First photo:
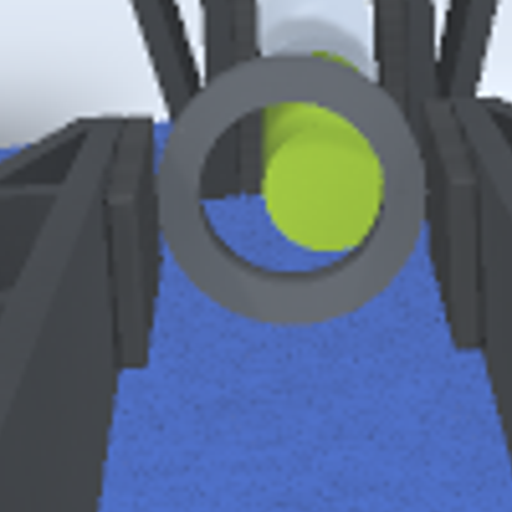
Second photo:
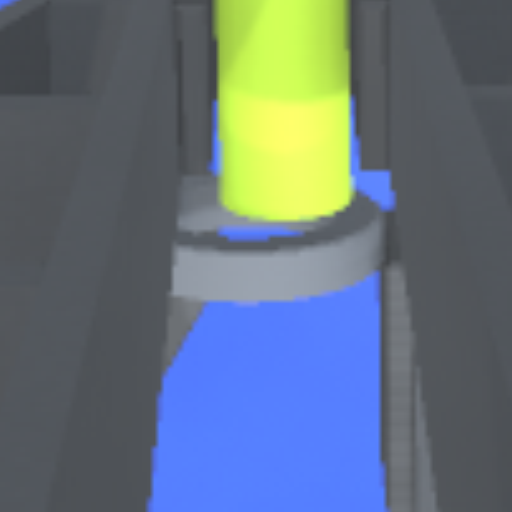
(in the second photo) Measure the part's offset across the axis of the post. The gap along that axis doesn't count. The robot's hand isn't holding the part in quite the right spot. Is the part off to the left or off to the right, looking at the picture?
It's off to the left.

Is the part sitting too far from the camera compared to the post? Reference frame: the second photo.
No

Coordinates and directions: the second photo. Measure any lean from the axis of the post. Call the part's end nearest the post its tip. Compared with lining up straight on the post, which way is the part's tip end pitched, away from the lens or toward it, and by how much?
Away from the lens, 2°

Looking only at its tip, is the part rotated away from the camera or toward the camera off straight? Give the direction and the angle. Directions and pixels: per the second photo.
Away from the camera, 2°
